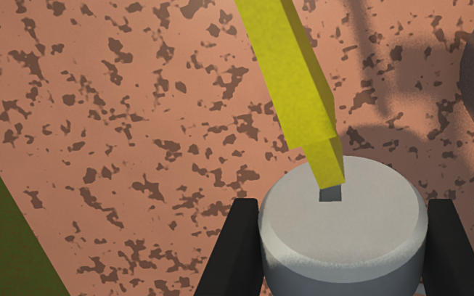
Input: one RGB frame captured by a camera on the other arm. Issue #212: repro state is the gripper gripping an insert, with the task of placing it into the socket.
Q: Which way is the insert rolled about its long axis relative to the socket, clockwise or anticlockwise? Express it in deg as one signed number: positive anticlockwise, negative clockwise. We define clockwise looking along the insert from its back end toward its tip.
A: 1

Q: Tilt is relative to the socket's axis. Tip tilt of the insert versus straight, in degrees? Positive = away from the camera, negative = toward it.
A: +4°

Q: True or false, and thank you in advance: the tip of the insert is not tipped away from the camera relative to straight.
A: False

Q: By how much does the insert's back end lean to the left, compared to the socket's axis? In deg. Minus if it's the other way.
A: 17

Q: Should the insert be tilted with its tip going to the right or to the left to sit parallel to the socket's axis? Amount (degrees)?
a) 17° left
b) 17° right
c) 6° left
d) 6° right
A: a

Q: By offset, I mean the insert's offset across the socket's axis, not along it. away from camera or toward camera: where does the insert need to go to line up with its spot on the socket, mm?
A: away from camera, 14.3 mm

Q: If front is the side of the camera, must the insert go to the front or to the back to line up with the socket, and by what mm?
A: To the back, 14.3 mm.
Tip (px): (332, 167)
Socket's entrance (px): (330, 185)
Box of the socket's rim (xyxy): [318, 171, 341, 201]
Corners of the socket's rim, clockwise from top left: (320, 171), (340, 171), (341, 201), (318, 201)
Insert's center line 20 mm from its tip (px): (301, 90)
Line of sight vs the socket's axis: 51°
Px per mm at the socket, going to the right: 3.6
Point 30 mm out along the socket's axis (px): (329, 85)
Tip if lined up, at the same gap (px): (329, 134)
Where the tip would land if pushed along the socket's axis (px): (333, 225)
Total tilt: 18°
